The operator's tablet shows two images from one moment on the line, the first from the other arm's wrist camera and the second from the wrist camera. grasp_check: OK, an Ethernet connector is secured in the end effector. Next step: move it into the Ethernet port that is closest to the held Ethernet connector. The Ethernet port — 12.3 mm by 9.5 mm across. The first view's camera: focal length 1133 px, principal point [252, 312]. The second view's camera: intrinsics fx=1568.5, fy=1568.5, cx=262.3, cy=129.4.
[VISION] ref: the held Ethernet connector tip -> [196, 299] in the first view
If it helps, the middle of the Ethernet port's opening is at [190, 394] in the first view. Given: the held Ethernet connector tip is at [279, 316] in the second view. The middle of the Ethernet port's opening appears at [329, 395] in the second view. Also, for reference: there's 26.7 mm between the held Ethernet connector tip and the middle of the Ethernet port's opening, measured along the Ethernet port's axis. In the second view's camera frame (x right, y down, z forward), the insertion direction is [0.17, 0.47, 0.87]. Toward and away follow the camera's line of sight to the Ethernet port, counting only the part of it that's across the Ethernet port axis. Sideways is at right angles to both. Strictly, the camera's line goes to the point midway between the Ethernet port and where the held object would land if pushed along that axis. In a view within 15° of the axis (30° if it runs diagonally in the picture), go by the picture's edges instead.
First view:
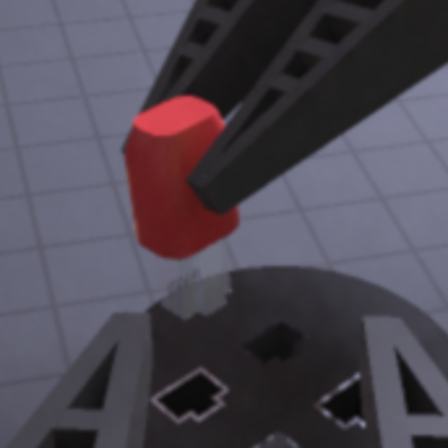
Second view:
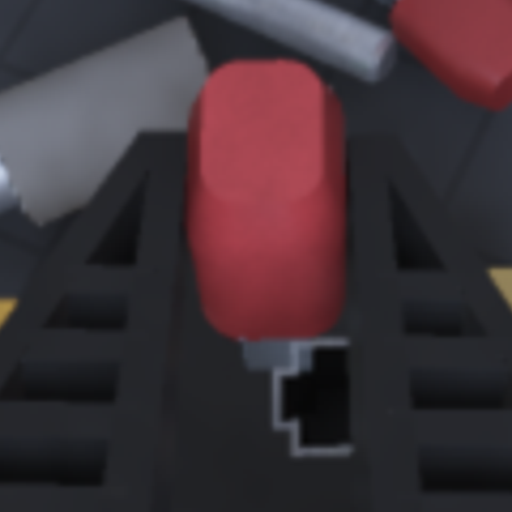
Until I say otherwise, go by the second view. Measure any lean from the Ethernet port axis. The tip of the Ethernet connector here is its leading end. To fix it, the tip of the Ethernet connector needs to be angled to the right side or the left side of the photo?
It needs to be angled to the right side.
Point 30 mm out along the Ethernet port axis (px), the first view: [189, 282]
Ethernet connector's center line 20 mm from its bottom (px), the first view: [186, 209]
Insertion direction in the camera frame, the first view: [-0.04, 0.74, 0.67]
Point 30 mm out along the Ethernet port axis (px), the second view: [289, 299]
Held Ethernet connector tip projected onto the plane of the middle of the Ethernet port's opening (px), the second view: [316, 399]
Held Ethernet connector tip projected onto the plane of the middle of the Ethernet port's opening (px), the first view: [196, 398]
